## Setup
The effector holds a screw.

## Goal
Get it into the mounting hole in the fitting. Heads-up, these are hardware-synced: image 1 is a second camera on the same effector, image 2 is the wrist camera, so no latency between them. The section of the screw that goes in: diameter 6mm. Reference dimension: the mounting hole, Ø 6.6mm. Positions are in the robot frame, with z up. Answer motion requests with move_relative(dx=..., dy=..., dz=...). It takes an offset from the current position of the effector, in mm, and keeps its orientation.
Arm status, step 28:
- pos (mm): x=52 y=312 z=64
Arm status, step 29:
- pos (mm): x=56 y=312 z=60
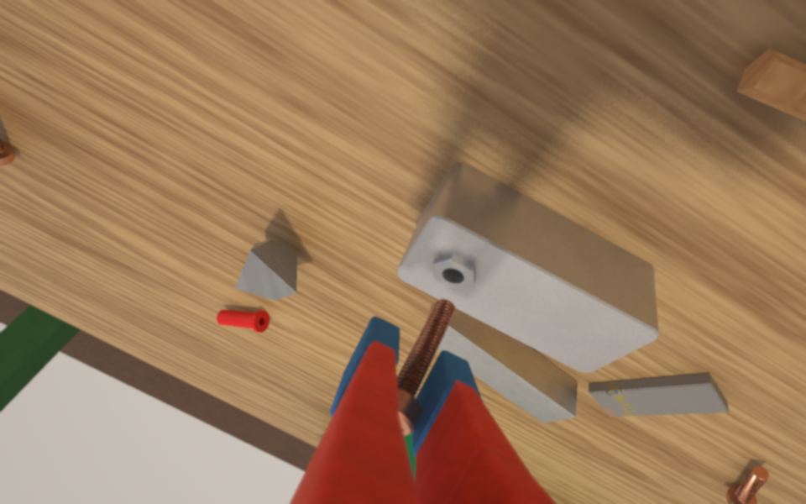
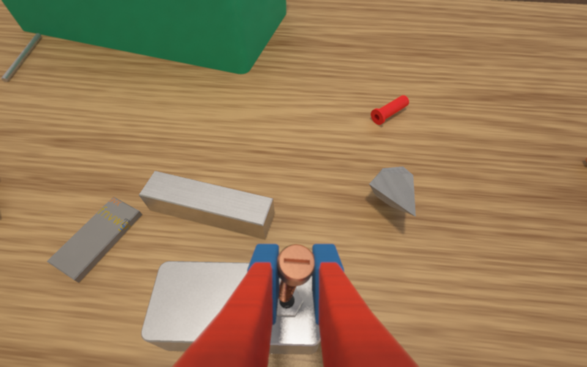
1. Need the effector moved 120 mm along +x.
move_relative(dx=120, dy=0, dz=0)

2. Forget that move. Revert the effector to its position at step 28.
move_relative(dx=-4, dy=0, dz=4)
